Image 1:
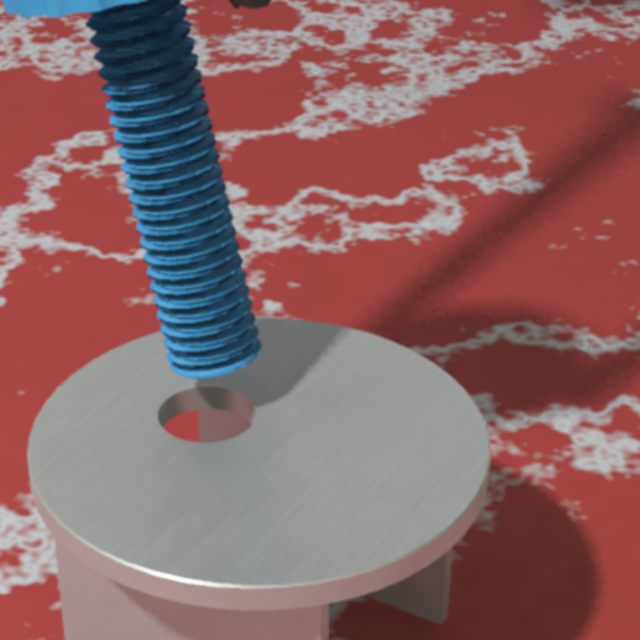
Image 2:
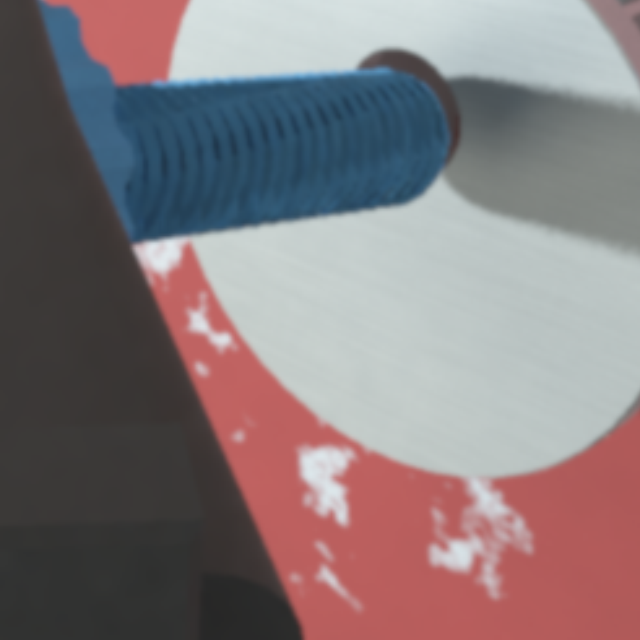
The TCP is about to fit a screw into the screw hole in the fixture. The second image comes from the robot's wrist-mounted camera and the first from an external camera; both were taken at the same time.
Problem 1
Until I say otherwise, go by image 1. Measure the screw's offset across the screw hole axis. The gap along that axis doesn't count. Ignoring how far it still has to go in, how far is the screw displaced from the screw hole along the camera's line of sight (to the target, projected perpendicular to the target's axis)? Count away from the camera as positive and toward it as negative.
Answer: +5 mm
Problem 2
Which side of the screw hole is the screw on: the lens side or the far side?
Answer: the far side
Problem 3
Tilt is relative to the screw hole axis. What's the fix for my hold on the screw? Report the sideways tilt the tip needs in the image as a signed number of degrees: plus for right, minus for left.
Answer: -11°
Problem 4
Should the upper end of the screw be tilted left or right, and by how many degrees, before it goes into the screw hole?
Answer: Right, 11 degrees
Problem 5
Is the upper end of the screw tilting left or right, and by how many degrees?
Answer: Left, 11 degrees
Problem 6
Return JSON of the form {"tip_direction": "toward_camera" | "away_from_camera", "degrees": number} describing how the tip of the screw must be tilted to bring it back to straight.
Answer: {"tip_direction": "away_from_camera", "degrees": 9}
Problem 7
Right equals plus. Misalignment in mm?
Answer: 2 mm
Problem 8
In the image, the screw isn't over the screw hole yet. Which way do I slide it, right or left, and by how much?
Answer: Left, 2 mm
